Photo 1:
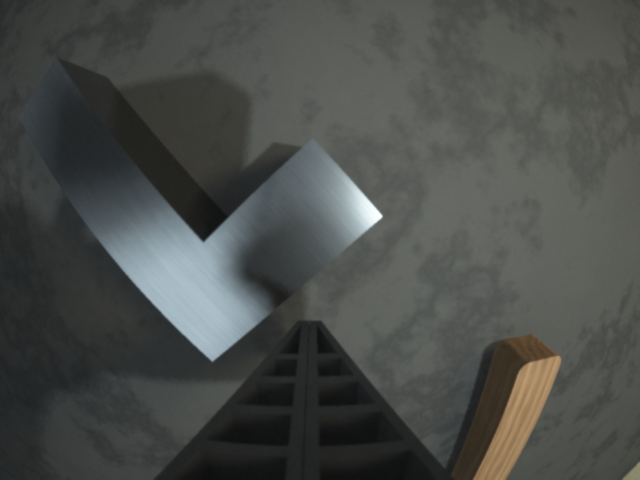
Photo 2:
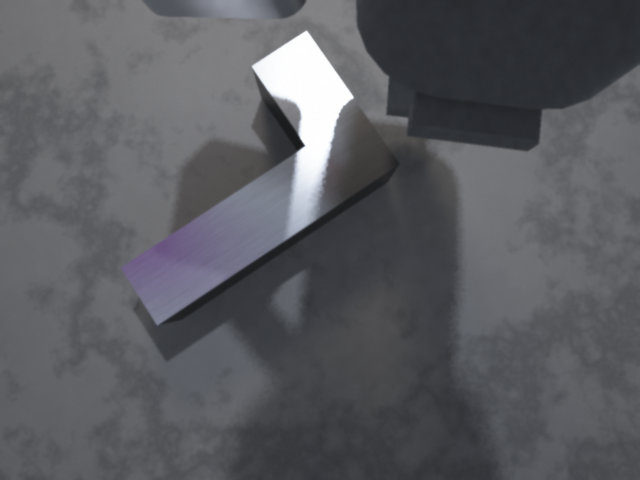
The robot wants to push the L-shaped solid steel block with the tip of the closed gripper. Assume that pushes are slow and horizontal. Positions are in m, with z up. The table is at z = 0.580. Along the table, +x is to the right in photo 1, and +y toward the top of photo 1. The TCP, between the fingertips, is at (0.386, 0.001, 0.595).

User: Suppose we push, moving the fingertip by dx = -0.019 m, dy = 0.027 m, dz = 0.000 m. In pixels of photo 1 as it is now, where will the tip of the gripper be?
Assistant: (247, 260)

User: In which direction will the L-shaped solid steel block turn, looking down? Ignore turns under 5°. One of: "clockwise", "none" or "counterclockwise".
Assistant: none
